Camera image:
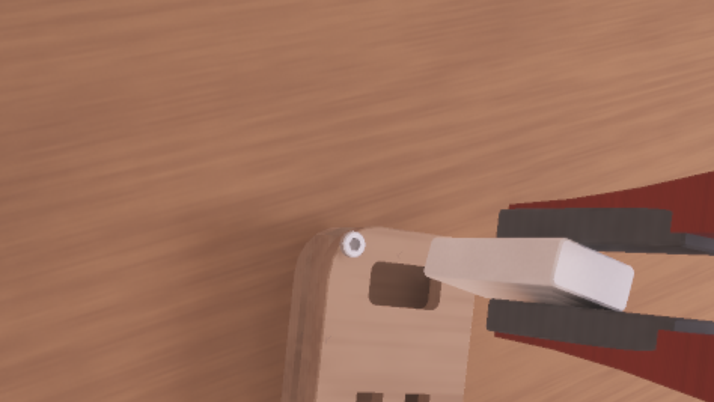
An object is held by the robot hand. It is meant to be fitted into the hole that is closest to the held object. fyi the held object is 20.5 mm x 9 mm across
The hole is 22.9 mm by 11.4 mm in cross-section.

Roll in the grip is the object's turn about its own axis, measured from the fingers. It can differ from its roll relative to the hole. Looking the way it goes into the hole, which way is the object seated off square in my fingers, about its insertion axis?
Clockwise
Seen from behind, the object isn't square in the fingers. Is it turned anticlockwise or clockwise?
clockwise
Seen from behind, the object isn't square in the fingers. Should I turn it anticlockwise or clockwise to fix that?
anticlockwise
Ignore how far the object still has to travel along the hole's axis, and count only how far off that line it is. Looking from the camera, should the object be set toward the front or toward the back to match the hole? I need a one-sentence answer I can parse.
It should be set toward the back.
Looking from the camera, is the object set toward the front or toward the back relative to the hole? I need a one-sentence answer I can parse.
It is set toward the front.
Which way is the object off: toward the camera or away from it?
Toward the camera, 6.0 mm.
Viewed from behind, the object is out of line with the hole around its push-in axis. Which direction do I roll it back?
Counterclockwise
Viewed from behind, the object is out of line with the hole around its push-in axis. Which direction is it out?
Clockwise
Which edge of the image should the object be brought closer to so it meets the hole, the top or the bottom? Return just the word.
bottom
